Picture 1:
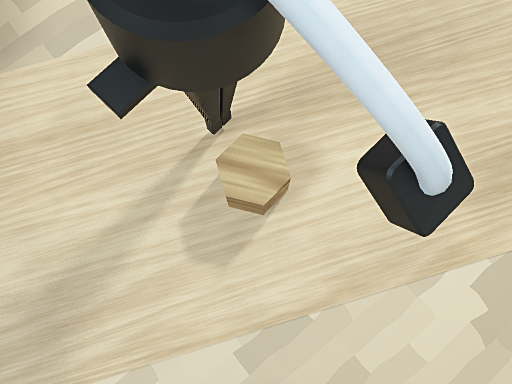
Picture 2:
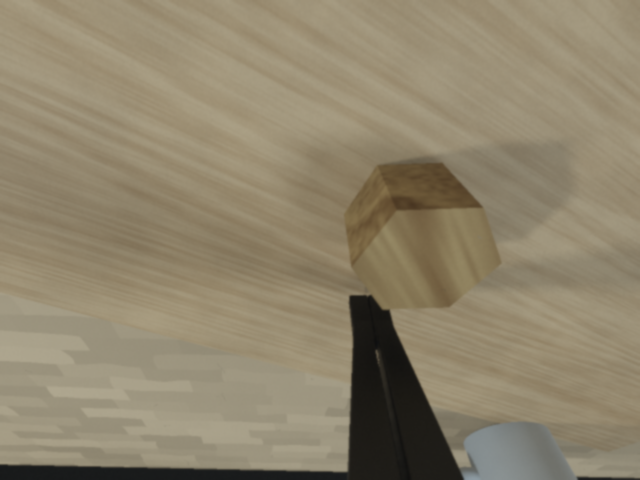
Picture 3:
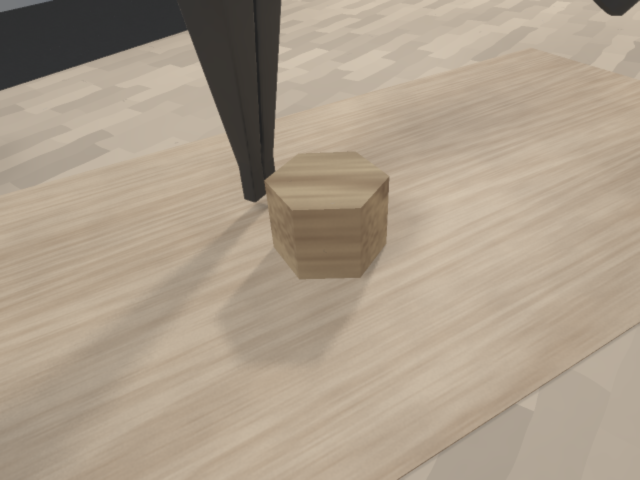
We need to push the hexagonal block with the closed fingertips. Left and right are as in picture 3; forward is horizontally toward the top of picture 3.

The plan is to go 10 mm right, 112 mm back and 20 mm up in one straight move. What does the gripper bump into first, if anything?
The hexagonal block
